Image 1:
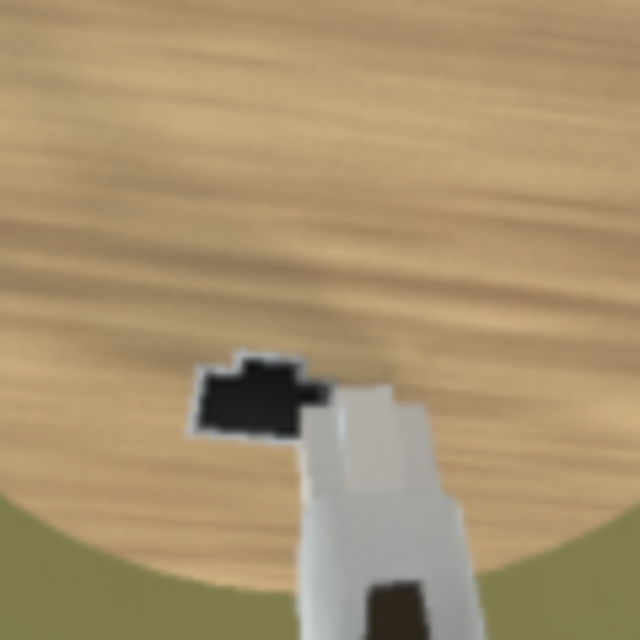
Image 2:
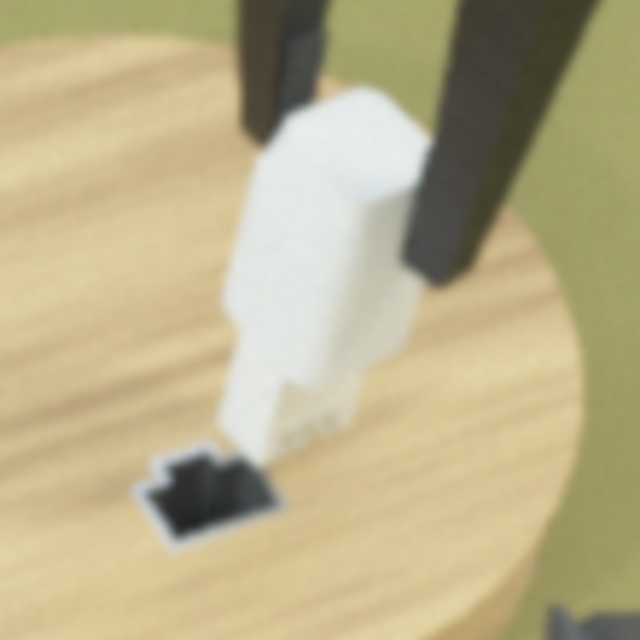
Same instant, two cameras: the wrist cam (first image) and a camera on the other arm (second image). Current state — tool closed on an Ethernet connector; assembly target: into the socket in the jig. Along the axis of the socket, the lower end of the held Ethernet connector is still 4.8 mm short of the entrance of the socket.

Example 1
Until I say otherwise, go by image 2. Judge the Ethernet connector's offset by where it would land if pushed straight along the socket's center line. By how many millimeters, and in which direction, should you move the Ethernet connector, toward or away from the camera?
8 mm toward the camera

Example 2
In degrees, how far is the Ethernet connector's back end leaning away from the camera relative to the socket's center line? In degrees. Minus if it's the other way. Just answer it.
1

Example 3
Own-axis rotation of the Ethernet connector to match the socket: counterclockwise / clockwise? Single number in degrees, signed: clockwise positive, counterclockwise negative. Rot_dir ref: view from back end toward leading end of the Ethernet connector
7

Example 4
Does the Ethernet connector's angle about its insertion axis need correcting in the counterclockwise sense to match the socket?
No.
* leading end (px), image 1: x=361, y=430
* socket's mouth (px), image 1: x=262, y=407
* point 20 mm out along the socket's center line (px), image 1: x=265, y=562
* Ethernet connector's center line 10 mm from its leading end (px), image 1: x=372, y=508
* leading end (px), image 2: x=283, y=424
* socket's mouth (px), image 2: x=210, y=498
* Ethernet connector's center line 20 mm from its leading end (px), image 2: x=323, y=286
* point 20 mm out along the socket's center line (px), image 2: x=239, y=368
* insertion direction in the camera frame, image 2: [-0.05, 0.56, 0.83]
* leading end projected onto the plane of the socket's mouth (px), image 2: x=276, y=454
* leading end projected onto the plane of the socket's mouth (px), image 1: x=358, y=396
